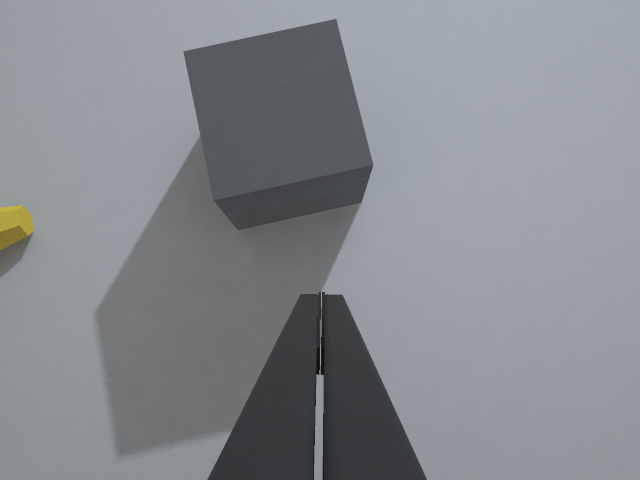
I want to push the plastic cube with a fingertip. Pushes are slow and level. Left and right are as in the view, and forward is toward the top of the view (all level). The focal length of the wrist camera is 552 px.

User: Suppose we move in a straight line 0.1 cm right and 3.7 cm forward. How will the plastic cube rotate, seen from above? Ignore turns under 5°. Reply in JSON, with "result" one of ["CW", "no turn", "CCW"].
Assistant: {"result": "CCW"}

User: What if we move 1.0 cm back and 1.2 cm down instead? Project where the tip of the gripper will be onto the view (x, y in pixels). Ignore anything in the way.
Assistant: [320, 342]

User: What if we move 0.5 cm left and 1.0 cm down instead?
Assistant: [300, 306]

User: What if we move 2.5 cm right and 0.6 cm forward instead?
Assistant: [422, 280]
